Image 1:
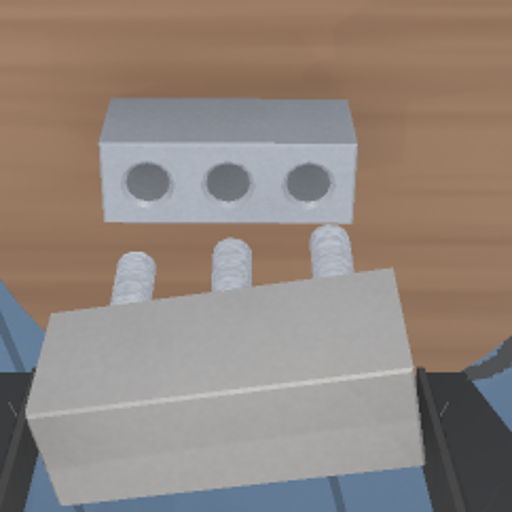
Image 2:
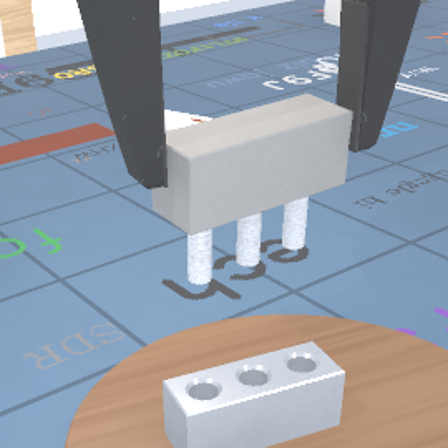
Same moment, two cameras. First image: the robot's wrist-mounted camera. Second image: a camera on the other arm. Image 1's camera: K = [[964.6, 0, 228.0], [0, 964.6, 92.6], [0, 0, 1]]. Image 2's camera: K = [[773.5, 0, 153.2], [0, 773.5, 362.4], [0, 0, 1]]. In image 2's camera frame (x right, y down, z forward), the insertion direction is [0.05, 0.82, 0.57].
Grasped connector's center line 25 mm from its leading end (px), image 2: (252, 144)
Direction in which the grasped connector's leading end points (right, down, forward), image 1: [0.02, -0.48, 0.88]
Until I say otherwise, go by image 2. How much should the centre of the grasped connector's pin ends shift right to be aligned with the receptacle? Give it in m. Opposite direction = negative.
0.0019
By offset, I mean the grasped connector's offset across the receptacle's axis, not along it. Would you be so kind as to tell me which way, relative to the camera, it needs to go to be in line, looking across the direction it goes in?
Toward the camera
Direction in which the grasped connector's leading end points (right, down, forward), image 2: [0.04, 0.79, 0.61]
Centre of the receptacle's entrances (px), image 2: (253, 375)
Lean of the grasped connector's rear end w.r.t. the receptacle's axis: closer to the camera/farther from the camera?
Closer
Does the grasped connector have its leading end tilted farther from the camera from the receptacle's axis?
Yes
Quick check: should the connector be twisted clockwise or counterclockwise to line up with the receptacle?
clockwise
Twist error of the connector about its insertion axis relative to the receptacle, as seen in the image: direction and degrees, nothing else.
counterclockwise 11°
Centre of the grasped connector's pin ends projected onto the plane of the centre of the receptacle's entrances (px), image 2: (245, 361)
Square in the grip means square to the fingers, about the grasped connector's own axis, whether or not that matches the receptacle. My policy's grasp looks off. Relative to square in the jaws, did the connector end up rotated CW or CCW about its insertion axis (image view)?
CCW
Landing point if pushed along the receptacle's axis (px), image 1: (233, 152)
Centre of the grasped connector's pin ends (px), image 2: (247, 260)
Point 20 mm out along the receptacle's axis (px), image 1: (226, 264)
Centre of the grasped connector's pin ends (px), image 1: (232, 253)
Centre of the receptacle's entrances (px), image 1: (228, 185)
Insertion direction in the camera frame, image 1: [0.01, -0.43, 0.90]
